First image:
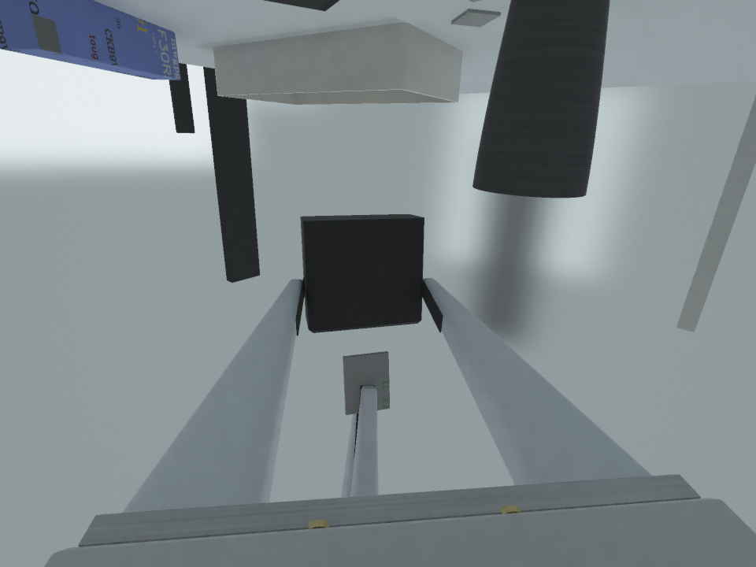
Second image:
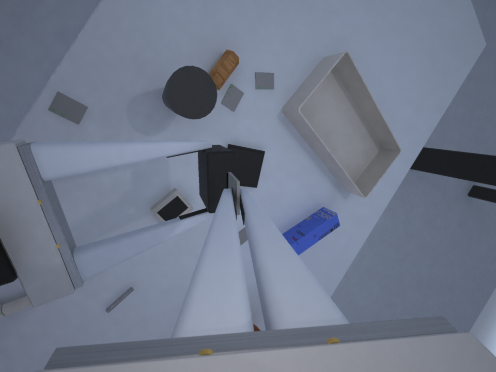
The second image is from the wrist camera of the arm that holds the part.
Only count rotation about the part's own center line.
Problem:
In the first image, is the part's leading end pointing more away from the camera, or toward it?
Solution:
toward
